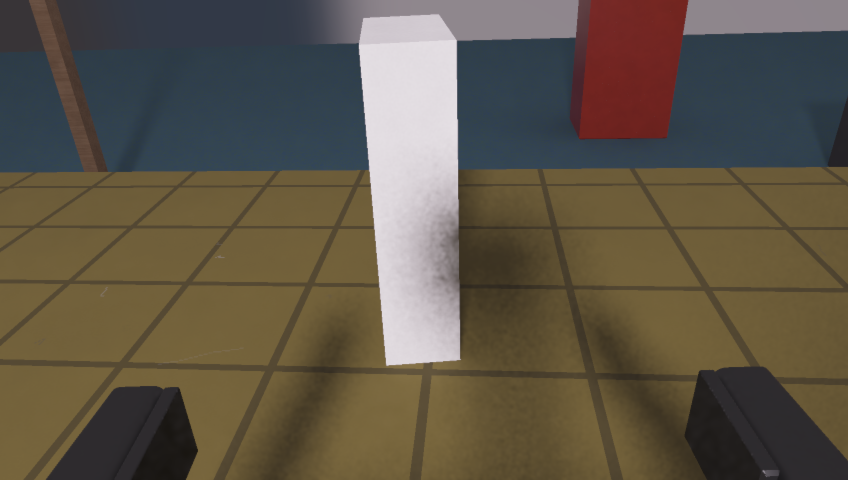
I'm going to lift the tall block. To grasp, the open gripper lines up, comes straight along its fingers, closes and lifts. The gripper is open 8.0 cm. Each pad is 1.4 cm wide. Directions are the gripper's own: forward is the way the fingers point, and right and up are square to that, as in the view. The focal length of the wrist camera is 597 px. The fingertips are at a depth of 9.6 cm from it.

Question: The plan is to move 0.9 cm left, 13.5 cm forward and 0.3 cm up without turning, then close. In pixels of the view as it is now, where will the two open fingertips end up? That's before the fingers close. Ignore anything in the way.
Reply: (292, 138) and (515, 129)

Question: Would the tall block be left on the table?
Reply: No.

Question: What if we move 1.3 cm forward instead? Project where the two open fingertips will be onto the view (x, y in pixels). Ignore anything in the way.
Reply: (214, 366) and (661, 351)

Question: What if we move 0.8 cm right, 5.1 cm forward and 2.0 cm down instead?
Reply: (309, 327) and (627, 316)

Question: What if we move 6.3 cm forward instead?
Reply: (273, 237) and (589, 226)
